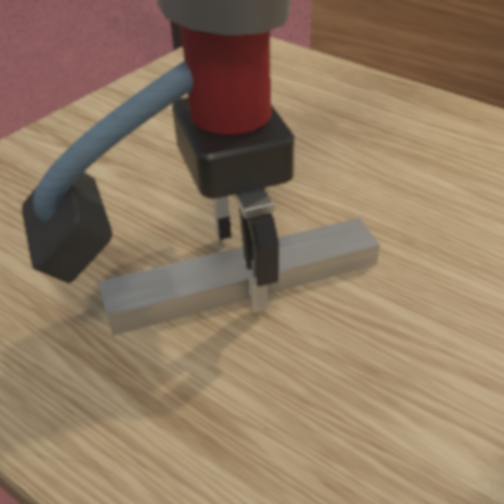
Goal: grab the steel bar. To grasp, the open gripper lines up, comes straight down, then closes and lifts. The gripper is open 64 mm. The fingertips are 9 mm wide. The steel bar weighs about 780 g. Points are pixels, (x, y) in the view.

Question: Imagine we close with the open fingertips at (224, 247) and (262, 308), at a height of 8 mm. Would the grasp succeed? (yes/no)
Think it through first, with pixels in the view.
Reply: Way in: clear.
The fingers overlap it by 10 mm from their tips.
Width at the pads: 31 mm
Once gripped, the pads press on it head-on.
Weight: about 780 g
Center of mass: (244, 272), 2 mm horizontally from the middle of where it's gripped
The pads can hold that.
Answer: yes
